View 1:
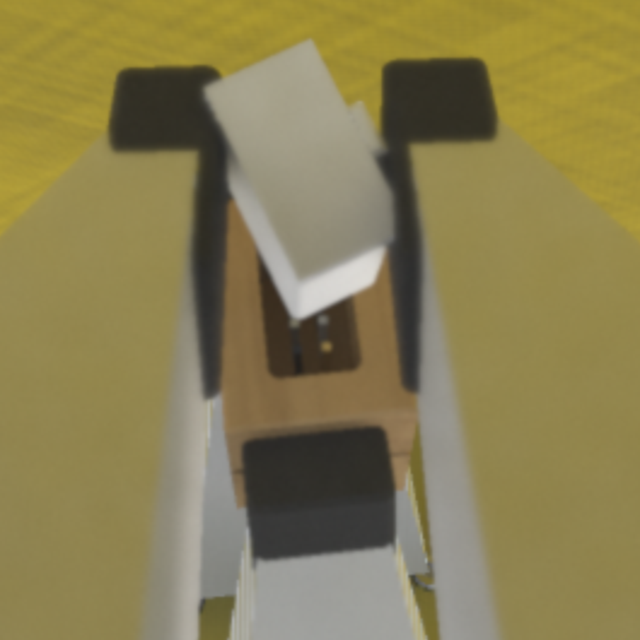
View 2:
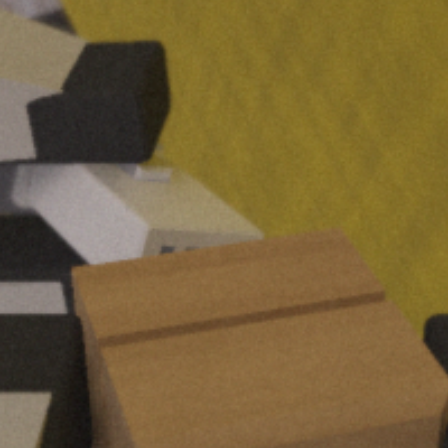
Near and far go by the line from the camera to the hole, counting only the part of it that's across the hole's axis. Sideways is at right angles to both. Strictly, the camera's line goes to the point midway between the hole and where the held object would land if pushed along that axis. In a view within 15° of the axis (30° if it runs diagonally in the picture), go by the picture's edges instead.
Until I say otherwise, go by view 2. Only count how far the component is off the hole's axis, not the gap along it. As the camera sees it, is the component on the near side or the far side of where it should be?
the far side
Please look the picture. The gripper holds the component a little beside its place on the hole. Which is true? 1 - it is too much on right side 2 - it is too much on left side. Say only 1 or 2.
1
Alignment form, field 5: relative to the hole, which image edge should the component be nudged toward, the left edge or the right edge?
Left edge
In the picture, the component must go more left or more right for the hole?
More left
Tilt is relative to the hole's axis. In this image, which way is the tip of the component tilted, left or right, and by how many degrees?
Right, 14 degrees
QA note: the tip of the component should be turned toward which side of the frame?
Left
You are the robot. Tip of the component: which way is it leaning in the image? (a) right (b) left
a
